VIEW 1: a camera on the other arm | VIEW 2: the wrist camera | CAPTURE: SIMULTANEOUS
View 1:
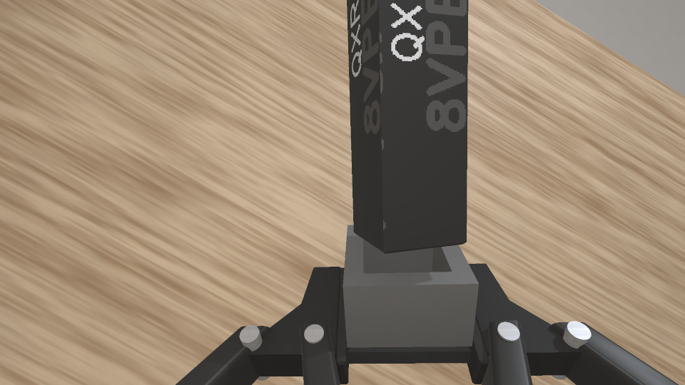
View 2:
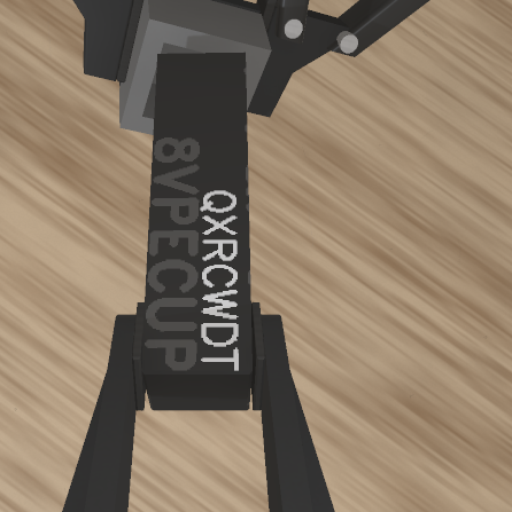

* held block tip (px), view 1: (405, 239)
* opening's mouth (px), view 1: (402, 249)
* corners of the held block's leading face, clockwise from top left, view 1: (356, 234), (421, 227), (462, 244), (385, 253)
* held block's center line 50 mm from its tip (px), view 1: (402, 10)
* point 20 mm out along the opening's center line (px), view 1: (403, 174)
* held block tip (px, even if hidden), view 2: (202, 83)
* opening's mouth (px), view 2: (193, 90)
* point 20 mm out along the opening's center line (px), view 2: (199, 140)
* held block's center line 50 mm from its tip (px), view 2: (200, 274)
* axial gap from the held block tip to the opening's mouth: 6.4 mm
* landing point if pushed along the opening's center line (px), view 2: (200, 68)
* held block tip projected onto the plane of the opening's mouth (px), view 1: (405, 262)
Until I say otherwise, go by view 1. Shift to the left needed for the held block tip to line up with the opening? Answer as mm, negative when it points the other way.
0.7
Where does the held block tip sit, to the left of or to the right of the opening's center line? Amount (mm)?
right, 0.7 mm
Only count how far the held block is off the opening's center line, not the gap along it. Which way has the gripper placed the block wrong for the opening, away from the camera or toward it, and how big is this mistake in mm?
Toward the camera, 5.9 mm.
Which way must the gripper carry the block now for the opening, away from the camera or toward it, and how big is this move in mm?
Away from the camera, 5.9 mm.
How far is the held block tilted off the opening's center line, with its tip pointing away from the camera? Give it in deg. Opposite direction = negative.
-15.3
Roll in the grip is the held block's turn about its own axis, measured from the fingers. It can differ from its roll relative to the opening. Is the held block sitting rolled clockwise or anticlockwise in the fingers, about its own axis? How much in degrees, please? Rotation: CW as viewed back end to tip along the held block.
anticlockwise, 1.8 deg
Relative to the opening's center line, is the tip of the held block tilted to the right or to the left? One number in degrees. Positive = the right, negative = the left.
1.4
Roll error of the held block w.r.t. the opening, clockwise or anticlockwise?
anticlockwise
